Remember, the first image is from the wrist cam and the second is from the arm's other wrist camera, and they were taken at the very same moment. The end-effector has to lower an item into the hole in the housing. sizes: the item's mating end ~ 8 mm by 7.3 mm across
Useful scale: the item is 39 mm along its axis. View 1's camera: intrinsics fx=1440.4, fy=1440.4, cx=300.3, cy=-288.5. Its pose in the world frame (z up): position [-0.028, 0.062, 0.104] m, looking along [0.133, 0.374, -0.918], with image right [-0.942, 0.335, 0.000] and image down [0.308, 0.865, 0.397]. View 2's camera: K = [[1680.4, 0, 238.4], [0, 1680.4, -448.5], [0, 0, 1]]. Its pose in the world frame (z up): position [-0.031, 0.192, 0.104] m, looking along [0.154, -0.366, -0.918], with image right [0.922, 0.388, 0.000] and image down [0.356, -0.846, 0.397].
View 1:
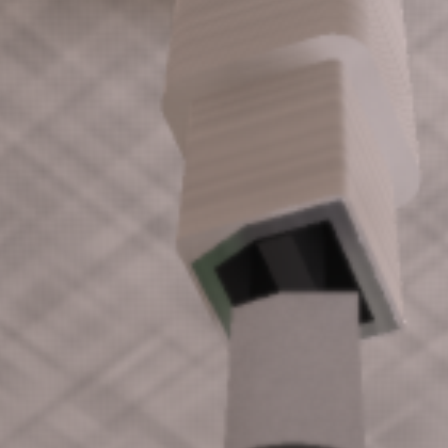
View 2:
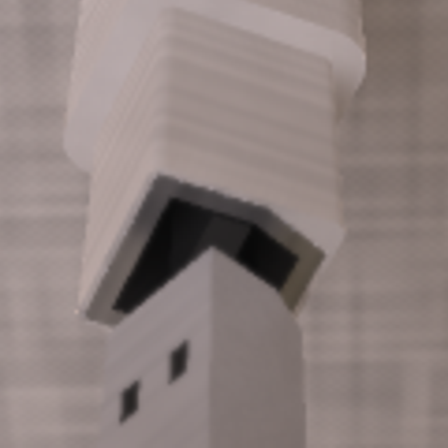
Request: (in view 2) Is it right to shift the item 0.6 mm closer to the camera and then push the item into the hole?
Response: No. That move goes the wrong way. Roll the item 20° counterclockwise, as seen from its rear end. Move the item 0.6 mm farther from the camera. Then guide it straight in.
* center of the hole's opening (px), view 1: (291, 286)
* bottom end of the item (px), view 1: (294, 340)
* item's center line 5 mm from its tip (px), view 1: (294, 411)
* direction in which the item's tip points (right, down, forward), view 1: [0.00, -0.40, 0.92]
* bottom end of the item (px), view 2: (212, 321)
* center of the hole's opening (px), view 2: (209, 274)
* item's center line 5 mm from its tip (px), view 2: (211, 406)
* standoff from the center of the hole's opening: 3.6 mm
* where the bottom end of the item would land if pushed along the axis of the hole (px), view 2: (213, 266)
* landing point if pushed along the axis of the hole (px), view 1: (295, 293)
